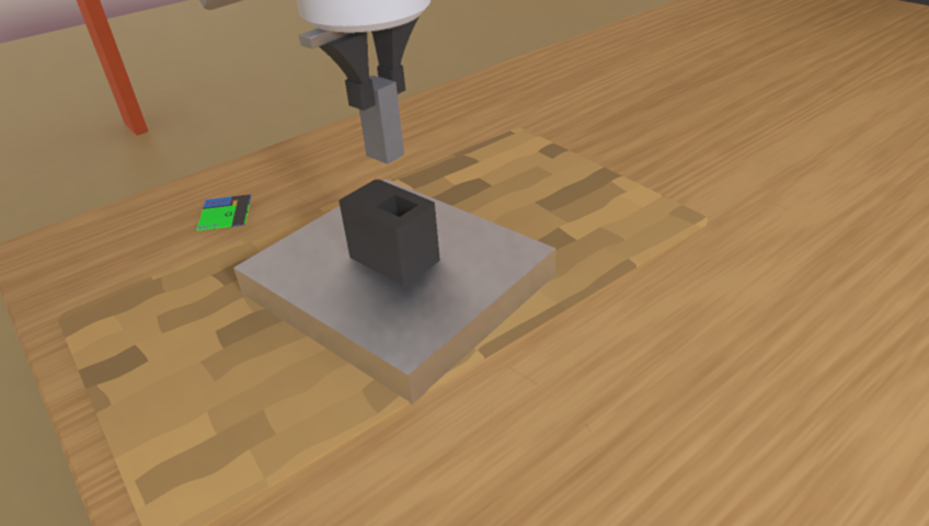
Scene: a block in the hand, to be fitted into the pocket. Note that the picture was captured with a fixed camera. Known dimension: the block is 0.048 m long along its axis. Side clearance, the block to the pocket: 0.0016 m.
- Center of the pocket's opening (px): (397, 205)
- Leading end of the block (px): (385, 155)
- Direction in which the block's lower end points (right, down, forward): [0.05, 0.80, 0.60]
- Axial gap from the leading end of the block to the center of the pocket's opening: 35.5 mm
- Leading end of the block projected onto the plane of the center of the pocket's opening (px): (392, 203)
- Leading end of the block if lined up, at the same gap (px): (390, 157)

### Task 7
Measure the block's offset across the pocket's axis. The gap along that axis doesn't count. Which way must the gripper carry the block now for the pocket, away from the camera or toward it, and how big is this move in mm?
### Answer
Toward the camera, 3.6 mm.

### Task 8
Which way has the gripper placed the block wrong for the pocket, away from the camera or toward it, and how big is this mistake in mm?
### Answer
Away from the camera, 3.6 mm.

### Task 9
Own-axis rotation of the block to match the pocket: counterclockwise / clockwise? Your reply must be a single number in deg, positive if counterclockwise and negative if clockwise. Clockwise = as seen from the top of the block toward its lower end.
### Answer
0
